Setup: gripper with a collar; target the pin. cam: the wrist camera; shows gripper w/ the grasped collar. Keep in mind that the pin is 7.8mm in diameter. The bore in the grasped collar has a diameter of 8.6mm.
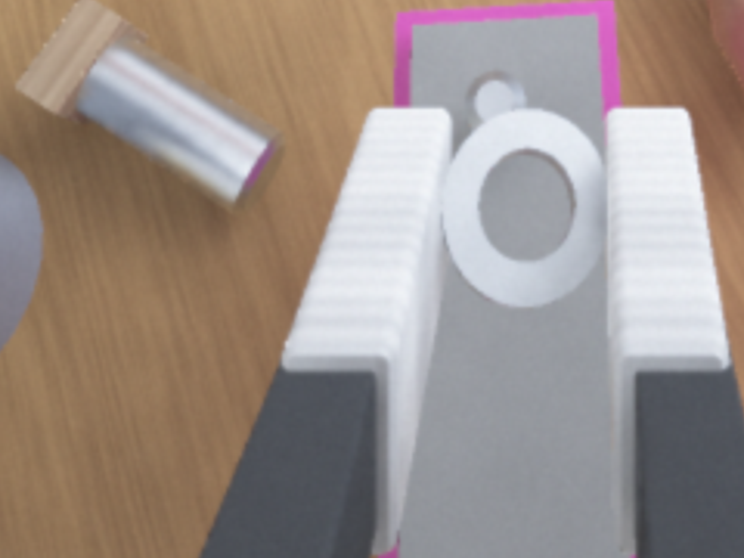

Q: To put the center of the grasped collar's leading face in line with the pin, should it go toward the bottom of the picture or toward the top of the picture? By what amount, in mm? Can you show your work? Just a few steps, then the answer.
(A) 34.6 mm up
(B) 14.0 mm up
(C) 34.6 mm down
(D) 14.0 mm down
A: Leading end at (523, 209), pin at (494, 101)
Gap along the axis ≈ 41.3 mm
Pushed straight on, it lands at (527, 232)
Its miss has a component of 130.3 px toward the bottom of the picture
Scale that way ≈ 9.3 px/mm
Offset = 130.3 / 9.3 = 14.0 mm
Final answer: B
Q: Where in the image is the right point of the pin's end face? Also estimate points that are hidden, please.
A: (513, 102)
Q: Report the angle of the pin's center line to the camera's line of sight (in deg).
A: 8
